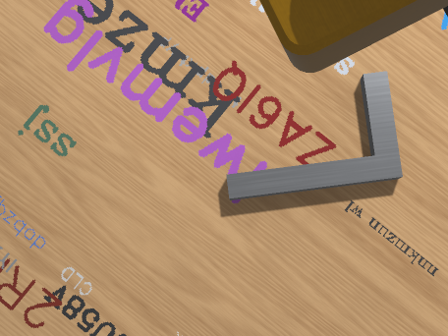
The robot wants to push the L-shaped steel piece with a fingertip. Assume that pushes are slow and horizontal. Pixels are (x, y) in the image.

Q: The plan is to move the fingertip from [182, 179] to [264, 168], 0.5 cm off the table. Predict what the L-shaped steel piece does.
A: It slides along with almost no turn.
